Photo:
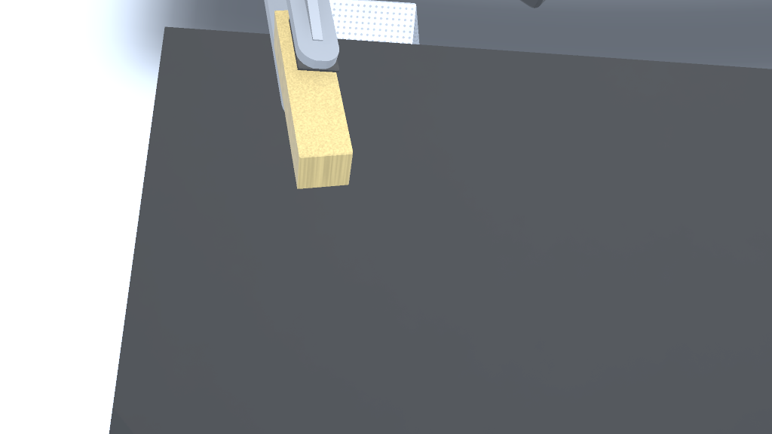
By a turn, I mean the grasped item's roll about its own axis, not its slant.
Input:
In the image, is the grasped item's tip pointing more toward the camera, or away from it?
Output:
toward
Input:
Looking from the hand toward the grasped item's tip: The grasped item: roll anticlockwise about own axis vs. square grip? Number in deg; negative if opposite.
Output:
-9.4
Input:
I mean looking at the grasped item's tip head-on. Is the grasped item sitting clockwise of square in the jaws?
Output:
no
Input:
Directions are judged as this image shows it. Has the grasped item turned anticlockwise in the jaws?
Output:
yes
